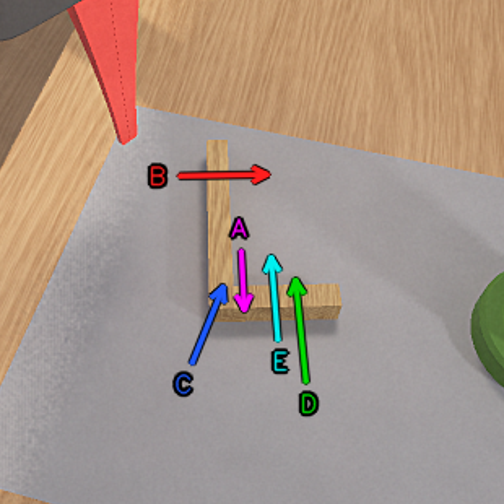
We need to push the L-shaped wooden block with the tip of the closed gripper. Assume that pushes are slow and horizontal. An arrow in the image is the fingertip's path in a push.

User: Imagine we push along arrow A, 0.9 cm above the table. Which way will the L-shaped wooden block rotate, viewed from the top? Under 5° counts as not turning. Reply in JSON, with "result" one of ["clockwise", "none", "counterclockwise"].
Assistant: {"result": "none"}

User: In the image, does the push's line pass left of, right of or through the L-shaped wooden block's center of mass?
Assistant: Through it

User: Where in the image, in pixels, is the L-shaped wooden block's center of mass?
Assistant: [240, 249]

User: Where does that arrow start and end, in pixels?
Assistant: From [241, 251] to [244, 309]
